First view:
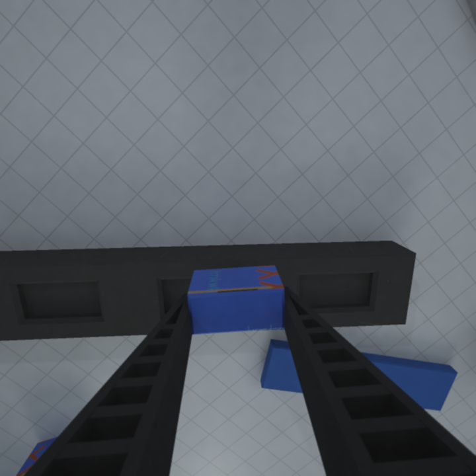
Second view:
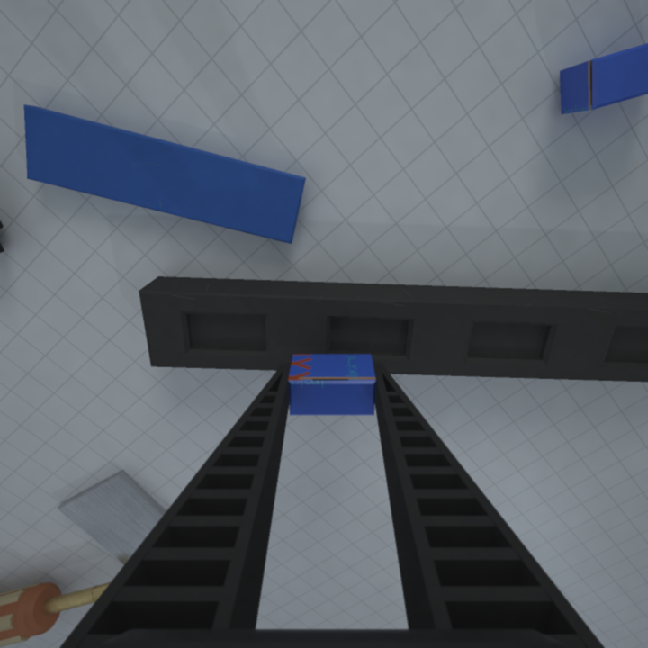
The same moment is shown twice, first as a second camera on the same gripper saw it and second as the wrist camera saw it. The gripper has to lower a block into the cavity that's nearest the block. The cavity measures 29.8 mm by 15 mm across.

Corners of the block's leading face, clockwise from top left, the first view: (197, 271), (272, 266), (272, 296), (200, 301)
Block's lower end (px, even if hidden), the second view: (332, 369)
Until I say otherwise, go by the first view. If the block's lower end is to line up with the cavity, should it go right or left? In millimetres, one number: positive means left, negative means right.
13
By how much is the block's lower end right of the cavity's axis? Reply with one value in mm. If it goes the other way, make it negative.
13
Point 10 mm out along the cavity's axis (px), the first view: (198, 310)
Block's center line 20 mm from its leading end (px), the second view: (332, 399)
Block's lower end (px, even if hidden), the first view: (235, 284)
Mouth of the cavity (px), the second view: (368, 339)
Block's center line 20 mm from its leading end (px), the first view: (237, 313)
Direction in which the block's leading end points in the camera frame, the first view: [-0.05, -0.28, 0.96]
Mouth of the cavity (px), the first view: (200, 297)
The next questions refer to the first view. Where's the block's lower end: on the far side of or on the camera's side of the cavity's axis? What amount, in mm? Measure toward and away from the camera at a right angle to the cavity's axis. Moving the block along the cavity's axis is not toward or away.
Camera's side, 10 mm
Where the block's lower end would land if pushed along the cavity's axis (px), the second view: (332, 358)
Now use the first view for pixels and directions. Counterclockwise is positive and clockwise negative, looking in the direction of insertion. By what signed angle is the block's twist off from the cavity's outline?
+2°
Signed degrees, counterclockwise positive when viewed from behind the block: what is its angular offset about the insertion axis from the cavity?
+2
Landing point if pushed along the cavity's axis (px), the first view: (235, 275)
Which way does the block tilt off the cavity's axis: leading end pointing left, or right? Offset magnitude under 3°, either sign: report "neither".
neither
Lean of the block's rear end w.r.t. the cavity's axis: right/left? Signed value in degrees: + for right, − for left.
0
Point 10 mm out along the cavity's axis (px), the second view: (371, 351)
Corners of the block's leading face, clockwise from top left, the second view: (295, 355), (368, 355), (367, 383), (296, 383)
